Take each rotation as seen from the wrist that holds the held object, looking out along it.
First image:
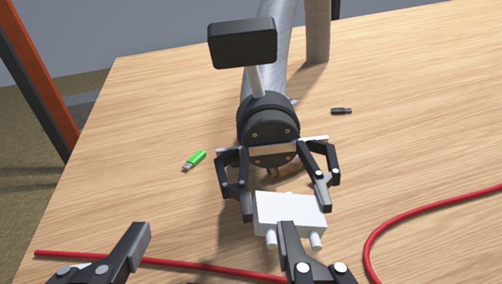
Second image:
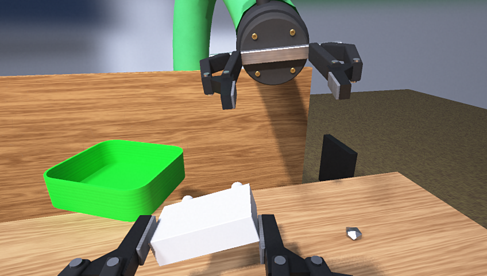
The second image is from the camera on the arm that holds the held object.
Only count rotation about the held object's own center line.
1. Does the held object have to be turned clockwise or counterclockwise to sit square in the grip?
clockwise
